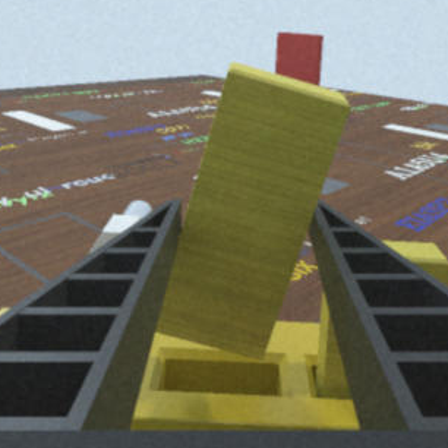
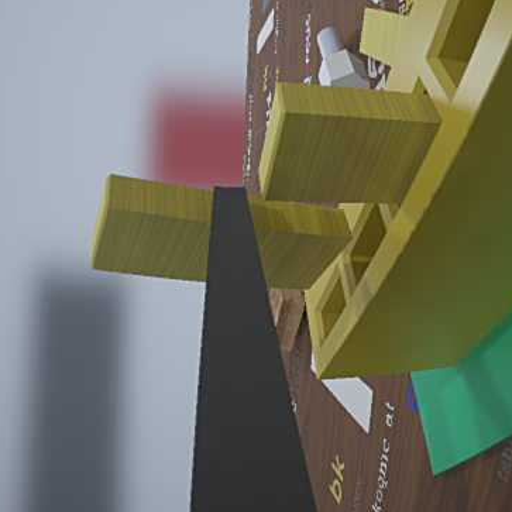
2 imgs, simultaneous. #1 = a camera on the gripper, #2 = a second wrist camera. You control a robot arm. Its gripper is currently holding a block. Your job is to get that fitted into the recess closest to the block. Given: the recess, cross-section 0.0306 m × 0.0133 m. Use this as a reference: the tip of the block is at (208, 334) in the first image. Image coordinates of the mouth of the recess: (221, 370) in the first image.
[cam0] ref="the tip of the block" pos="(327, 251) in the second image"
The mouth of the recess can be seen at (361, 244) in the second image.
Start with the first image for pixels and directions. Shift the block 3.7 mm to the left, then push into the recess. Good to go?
Not yet. That move goes the wrong way. Tilt the block's rear end 13° to the left and 5° away from the viewer, pivoting on its tip. Move the block 3.7 mm to the right. Then push it straight in.
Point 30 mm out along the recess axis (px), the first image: (226, 259)
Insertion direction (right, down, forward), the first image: [-0.05, 0.99, 0.15]
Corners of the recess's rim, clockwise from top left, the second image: (372, 194), (383, 231), (351, 289), (343, 255)
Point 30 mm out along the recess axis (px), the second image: (263, 243)
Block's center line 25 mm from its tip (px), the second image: (251, 244)
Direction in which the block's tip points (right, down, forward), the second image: [0.92, 0.18, 0.34]
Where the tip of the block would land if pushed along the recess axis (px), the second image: (358, 251)
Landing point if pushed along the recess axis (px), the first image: (206, 369)
